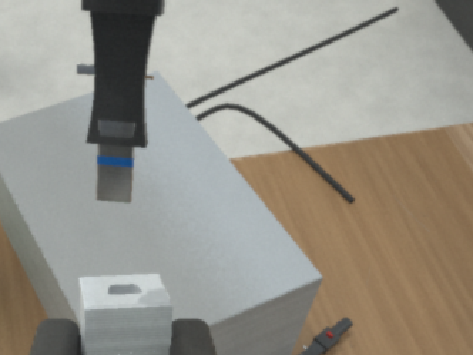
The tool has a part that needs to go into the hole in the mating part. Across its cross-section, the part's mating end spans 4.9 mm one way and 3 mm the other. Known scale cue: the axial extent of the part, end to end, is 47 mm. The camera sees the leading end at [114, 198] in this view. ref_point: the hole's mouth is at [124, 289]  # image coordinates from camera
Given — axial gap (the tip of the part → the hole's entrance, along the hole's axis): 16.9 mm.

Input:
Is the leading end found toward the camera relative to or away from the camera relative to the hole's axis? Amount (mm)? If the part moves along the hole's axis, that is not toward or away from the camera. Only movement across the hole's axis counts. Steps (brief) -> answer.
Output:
Leading end at [114, 198], hole at [124, 289]
Gap along the axis ≈ 16.9 mm
Pushed straight in, it lands at [114, 308]
Its miss has a component of 19.4 px toward the camera
Scale that way ≈ 2.83 px/mm
Offset = 19.4 / 2.83 = 6.9 mm
Answer: 6.9 mm toward

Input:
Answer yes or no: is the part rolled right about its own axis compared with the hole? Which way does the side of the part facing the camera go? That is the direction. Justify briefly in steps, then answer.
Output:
Across its leading end, its midline runs from [97, 197] to [132, 200]
Matched to the hole, that would run from [97, 198] to [131, 198]
So it's rolled about 15° left
Answer: No

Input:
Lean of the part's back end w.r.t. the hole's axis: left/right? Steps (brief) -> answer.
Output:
Leading end at [114, 198]
20 mm back along its center line: [122, 38]
If it were straight, that would be at [115, 37]
The difference has a component of 7.4 px right
At about 8.21 px/mm, that's 7.4 / 8.21 = 0.9 mm
Its back end leans asin(0.9 / 20) = 3° that way, so its leading end points left
Answer: Right

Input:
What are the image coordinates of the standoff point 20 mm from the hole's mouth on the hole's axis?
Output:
[125, 162]

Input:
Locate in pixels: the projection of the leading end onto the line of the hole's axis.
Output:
[125, 184]

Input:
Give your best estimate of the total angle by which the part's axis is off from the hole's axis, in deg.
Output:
3

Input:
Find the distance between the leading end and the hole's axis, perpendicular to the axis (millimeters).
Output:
7.0
